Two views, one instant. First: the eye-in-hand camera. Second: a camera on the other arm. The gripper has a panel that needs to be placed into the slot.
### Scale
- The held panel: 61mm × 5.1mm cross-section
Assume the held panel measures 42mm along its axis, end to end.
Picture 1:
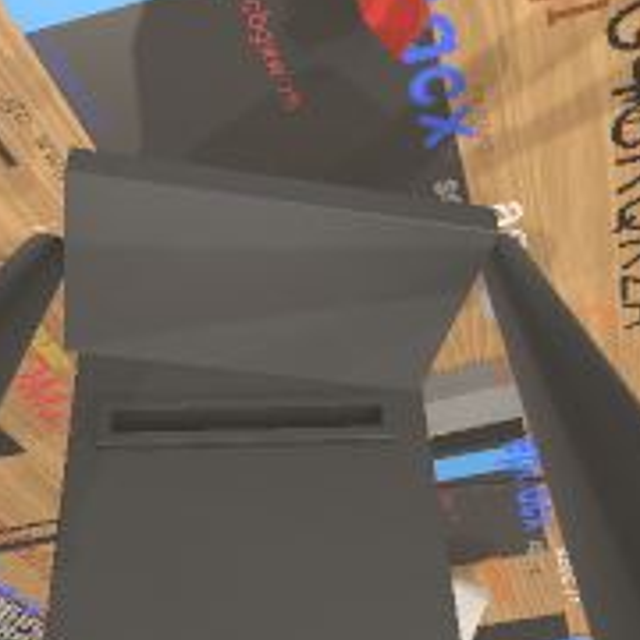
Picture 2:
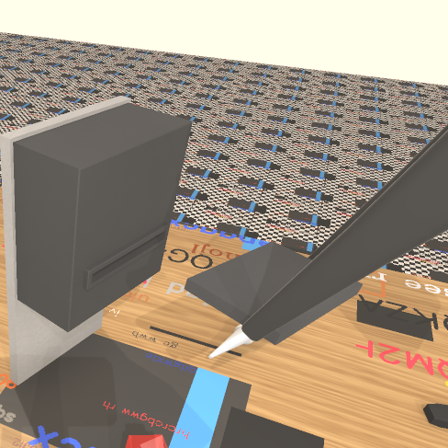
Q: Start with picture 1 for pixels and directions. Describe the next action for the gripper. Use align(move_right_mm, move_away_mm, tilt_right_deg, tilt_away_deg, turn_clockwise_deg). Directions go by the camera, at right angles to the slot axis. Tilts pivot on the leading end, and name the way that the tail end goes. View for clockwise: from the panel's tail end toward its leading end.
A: align(0.1, 18.9, -8, 0, -4)
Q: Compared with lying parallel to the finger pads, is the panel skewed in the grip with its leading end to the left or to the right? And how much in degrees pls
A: left, 11°
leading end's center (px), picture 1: (247, 360)
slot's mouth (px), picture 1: (247, 418)
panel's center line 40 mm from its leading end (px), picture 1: (287, 202)
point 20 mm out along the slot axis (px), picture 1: (247, 369)
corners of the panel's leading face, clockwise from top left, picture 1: (69, 327), (416, 367), (418, 391), (64, 351)
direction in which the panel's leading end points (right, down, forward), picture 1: [-0.20, 0.64, 0.74]
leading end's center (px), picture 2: (230, 263)
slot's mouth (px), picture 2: (130, 255)
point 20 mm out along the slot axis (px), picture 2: (163, 271)
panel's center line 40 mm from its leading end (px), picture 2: (316, 309)
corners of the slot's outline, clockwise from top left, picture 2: (92, 274), (166, 229), (164, 238), (91, 283)
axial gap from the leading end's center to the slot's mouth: 0.0509 m
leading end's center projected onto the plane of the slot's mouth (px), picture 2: (137, 221)
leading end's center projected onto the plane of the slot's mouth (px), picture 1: (246, 495)
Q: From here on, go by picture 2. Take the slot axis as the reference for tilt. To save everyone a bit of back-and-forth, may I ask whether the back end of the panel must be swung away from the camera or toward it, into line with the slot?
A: Away
